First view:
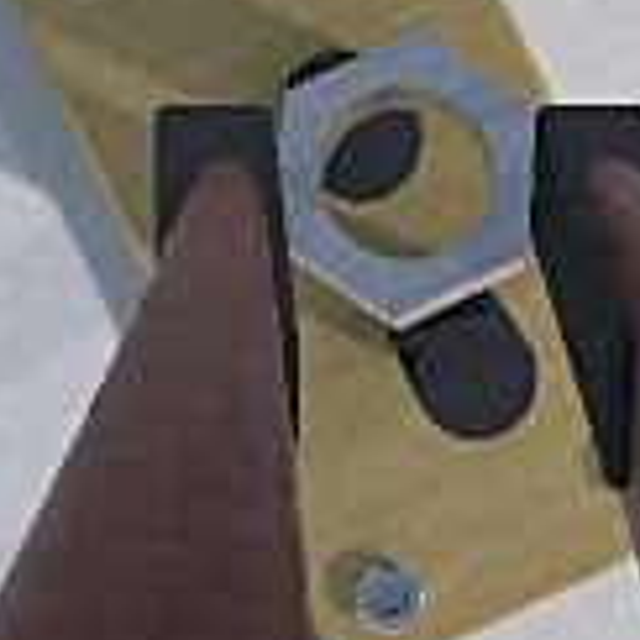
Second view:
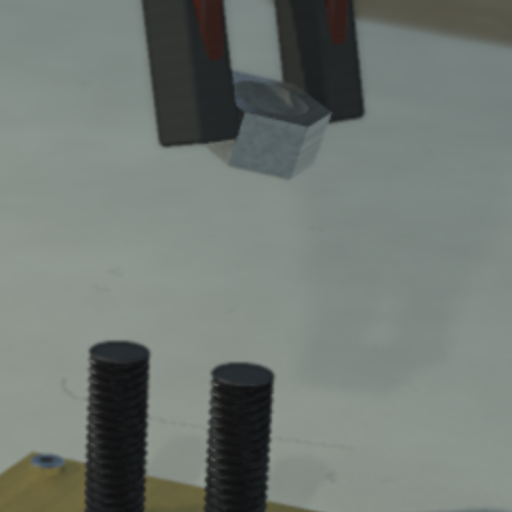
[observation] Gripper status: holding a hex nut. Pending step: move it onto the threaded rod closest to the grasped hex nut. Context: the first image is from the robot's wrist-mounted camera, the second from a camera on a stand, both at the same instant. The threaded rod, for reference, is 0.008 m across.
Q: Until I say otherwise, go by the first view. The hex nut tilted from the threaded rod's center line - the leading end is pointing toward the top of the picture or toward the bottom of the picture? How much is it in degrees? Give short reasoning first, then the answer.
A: Leading end at [405, 192]
10 mm back along its center line: [404, 162]
If it were straight, that would be at [422, 216]
The difference has a component of 53.6 px toward the top of the picture
At about 19.98 px/mm, that's 53.6 / 19.98 = 2.7 mm
Its tail end leans asin(2.7 / 10) = 16° that way, so its leading end points toward the bottom of the picture
Answer: Down, 16°
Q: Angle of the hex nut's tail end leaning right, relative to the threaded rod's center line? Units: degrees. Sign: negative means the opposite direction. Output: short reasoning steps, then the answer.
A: Leading end at [405, 192]
10 mm back along its center line: [404, 162]
If it were straight, that would be at [422, 216]
The difference has a component of 17.0 px left
At about 20.11 px/mm, that's 17.0 / 20.11 = 0.8 mm
Its tail end leans asin(0.8 / 10) = 5° that way, so its leading end points right
Answer: -5
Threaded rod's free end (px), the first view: [361, 140]
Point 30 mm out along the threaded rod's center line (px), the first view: [401, 200]
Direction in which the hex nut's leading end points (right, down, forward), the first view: [0.08, 0.20, 0.98]
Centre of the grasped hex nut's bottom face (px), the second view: [252, 151]
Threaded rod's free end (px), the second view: [242, 372]
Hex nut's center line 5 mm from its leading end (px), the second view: [265, 112]
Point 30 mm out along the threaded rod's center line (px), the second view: [256, 126]
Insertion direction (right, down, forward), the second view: [-0.02, 0.92, 0.38]
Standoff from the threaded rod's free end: 27.2 mm
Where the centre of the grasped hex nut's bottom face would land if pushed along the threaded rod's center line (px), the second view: [240, 373]
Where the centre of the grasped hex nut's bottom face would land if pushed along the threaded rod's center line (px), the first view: [369, 139]
